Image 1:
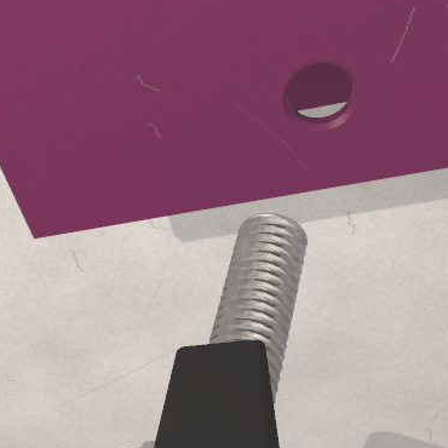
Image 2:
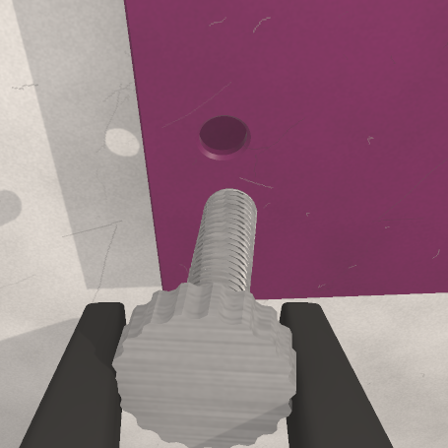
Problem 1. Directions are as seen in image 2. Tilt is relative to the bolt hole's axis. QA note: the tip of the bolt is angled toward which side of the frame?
Right

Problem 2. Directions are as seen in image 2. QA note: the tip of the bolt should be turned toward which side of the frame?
Left

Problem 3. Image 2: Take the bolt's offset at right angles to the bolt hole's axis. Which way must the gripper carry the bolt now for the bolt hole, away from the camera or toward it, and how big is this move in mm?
Away from the camera, 7 mm.

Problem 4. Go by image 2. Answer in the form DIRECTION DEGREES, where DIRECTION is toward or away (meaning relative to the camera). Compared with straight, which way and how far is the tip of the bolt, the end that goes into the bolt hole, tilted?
away 14

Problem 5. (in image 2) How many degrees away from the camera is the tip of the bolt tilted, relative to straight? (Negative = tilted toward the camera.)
14°

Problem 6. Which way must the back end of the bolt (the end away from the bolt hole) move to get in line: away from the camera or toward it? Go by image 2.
Away from the camera
